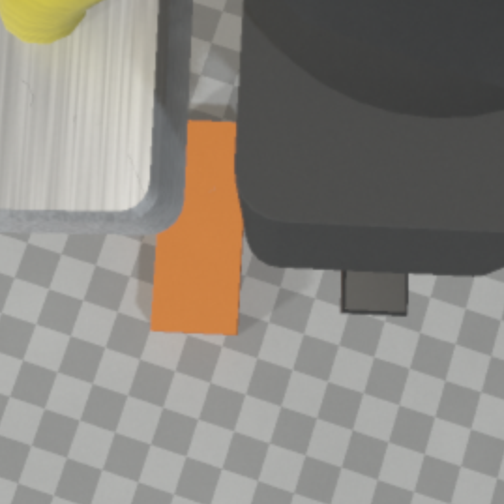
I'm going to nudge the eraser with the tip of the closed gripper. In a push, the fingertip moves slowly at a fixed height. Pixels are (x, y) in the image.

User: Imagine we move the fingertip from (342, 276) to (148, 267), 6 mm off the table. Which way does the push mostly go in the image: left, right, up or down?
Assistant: left

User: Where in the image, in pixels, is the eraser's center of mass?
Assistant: (201, 227)

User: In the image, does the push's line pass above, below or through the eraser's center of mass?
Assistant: Below it

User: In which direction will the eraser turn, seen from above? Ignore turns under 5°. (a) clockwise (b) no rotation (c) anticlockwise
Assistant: a
